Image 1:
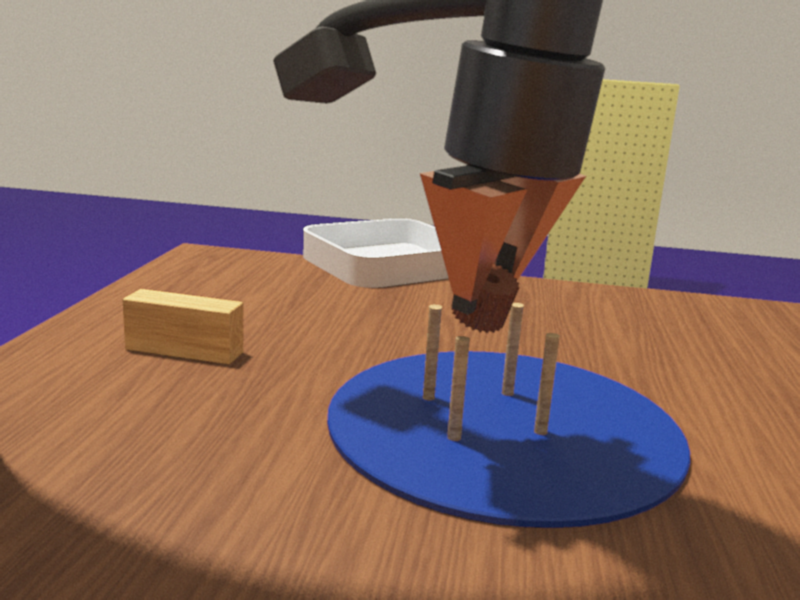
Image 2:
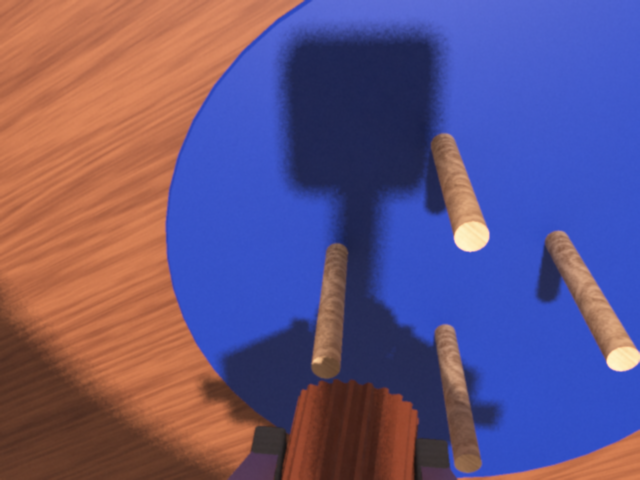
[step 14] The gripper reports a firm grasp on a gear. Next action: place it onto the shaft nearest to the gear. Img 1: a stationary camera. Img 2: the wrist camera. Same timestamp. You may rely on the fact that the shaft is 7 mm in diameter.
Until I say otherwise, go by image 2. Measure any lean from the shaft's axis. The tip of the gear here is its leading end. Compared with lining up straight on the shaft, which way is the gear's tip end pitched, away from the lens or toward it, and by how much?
Toward the lens, 20°
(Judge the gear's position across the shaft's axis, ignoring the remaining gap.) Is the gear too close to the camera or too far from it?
Too far
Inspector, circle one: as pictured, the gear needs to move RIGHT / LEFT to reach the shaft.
Left
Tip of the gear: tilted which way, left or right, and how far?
6° to the right
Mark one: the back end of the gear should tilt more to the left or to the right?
right
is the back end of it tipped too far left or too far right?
left
